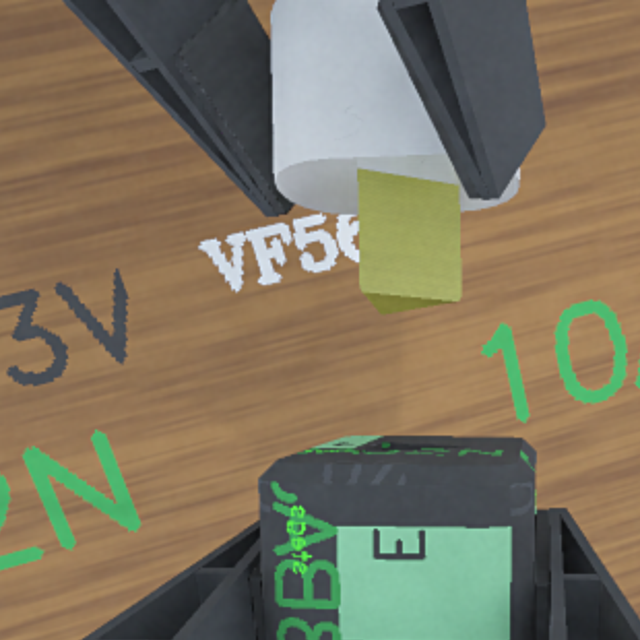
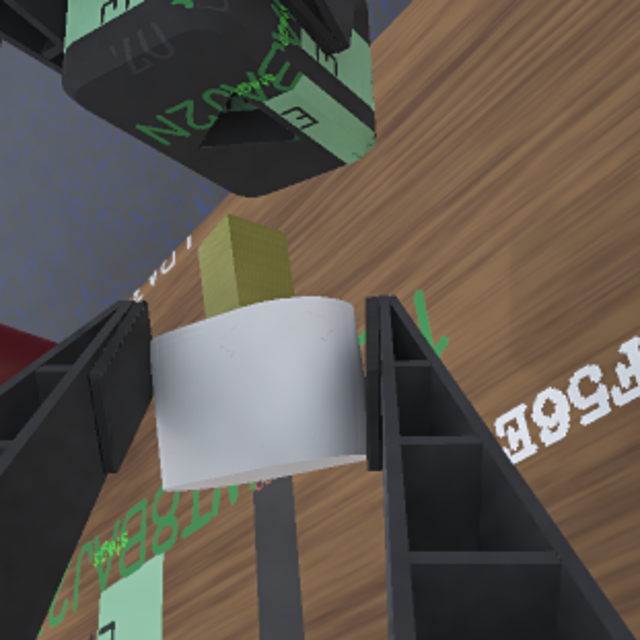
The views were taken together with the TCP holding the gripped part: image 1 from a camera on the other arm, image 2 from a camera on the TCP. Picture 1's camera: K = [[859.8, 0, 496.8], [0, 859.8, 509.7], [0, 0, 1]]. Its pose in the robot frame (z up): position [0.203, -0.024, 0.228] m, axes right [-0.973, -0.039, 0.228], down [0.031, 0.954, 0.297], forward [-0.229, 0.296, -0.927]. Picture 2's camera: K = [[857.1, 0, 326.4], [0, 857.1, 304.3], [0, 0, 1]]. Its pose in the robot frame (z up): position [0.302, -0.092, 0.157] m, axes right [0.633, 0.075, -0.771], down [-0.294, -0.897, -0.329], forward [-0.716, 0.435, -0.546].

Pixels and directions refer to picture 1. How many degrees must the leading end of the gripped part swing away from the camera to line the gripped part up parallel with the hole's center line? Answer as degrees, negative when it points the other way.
8.8
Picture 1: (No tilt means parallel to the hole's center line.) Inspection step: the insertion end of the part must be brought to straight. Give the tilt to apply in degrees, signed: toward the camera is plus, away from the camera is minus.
-8.8°
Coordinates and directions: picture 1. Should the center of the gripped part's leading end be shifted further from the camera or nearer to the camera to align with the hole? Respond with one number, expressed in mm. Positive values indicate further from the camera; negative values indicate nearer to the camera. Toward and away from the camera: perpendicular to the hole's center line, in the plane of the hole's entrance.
2.6
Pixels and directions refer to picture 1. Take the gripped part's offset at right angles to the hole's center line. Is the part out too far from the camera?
No
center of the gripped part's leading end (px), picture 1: (401, 303)
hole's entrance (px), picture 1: (406, 446)
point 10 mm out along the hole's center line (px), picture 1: (405, 385)
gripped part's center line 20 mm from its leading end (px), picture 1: (398, 175)
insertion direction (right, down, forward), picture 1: [-0.01, 0.99, 0.16]
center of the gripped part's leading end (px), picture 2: (236, 230)
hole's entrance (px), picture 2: (245, 128)
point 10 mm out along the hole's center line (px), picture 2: (245, 173)
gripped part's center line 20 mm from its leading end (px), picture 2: (251, 338)
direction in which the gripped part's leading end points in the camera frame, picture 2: [-0.15, -0.96, 0.25]
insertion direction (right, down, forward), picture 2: [-0.04, -0.94, 0.35]
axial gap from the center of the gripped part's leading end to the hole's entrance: 22.8 mm
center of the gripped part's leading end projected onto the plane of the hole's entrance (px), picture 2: (236, 121)
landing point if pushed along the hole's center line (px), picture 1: (402, 447)
